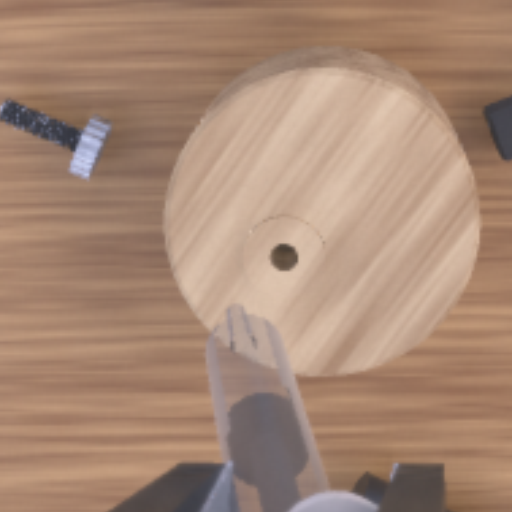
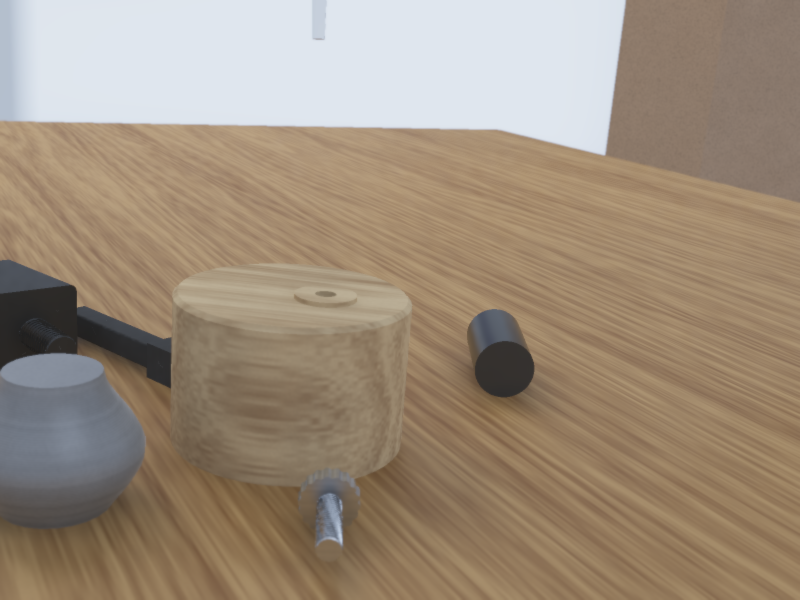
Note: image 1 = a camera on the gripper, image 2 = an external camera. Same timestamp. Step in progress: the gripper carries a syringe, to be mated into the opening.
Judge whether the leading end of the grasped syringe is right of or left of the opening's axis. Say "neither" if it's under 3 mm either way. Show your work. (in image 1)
Tip at (235, 312), opening at (284, 257)
Gap along the axis ≈ 66.1 mm
Pushed straight in, it lands at (259, 218)
Its miss has a component of 22.7 px left
Scale that way ≈ 4.94 px/mm
Offset = 22.7 / 4.94 = 4.6 mm
Final answer: left

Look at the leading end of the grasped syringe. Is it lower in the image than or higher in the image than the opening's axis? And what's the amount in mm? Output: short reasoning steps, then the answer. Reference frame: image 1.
Tip at (235, 312), opening at (284, 257)
Gap along the axis ≈ 66.1 mm
Pushed straight in, it lands at (259, 218)
Its miss has a component of 40.2 px up in the image
Scale that way ≈ 4.82 px/mm
Offset = 40.2 / 4.82 = 8.3 mm
Final answer: 8.3 mm higher

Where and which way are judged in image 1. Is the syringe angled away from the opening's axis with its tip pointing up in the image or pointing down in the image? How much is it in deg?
2° up
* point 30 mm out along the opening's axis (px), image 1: (277, 298)
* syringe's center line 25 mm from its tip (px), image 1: (248, 366)
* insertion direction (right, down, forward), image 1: [-0.12, -0.33, 0.94]
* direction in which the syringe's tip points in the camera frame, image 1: [-0.26, -0.34, 0.90]
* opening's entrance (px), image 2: (325, 293)
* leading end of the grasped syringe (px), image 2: (318, 39)
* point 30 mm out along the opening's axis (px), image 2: (332, 182)
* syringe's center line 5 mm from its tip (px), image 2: (318, 17)
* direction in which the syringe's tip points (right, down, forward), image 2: [-0.03, 0.99, 0.14]
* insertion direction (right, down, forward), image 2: [-0.08, 0.96, 0.28]
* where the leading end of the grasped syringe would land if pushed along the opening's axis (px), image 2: (304, 301)

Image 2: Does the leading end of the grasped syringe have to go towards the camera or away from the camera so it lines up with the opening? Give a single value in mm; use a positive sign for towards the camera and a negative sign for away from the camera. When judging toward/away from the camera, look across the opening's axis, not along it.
-7.8

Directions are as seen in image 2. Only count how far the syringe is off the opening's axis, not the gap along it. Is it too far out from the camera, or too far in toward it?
Too far in toward the camera, 7.8 mm.
